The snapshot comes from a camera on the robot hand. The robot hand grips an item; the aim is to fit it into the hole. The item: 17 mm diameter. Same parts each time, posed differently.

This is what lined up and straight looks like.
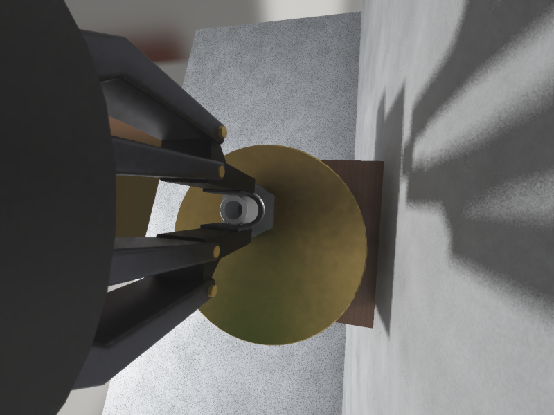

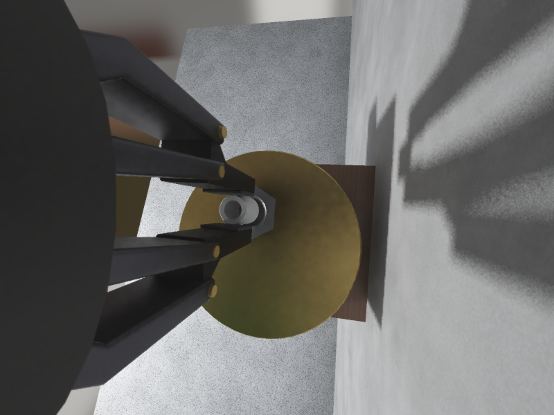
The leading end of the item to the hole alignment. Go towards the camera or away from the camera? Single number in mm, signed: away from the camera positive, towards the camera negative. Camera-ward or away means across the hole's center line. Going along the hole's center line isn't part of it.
2

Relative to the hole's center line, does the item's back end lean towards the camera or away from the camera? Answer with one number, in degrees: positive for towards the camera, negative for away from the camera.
-5
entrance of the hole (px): (249, 212)
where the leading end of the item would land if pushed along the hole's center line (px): (251, 210)
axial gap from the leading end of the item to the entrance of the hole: 12 mm

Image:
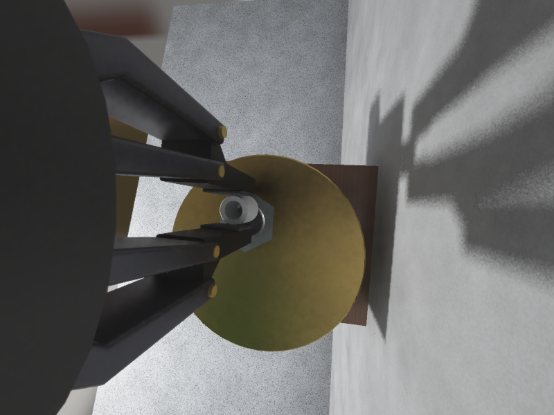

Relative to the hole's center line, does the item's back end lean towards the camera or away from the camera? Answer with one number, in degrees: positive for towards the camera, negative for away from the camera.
-3
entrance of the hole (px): (246, 221)
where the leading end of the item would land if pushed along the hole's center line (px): (245, 208)
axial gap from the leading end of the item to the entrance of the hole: 1 mm

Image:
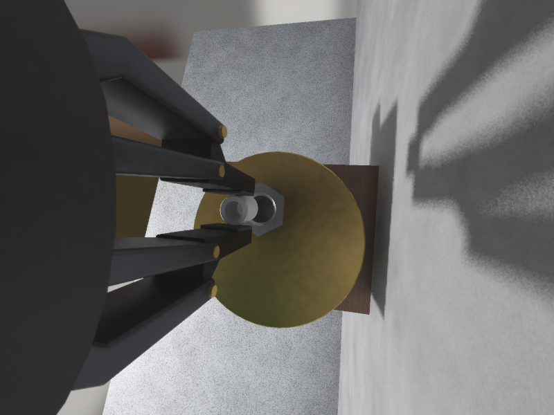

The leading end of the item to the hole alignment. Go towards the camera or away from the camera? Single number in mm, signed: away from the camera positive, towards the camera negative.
-3
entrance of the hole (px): (259, 209)
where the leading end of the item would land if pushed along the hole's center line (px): (256, 208)

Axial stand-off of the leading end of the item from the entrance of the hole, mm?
Can't tell exactly from this far: probably 22 to 42 mm. A closer look would help.

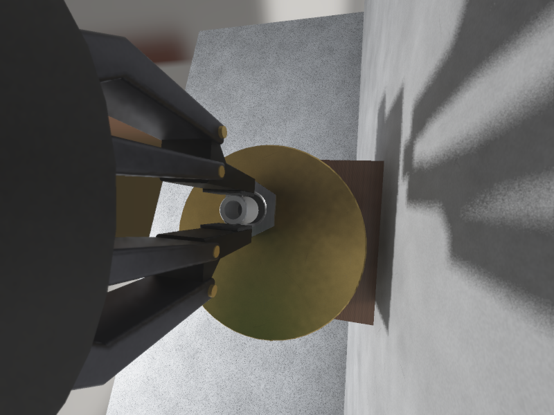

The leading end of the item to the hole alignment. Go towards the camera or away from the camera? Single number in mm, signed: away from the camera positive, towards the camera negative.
0

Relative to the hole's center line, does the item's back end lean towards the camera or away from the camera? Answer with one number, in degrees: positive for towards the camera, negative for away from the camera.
0
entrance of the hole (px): (249, 208)
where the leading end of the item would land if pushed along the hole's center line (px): (249, 210)
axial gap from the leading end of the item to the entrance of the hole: 7 mm
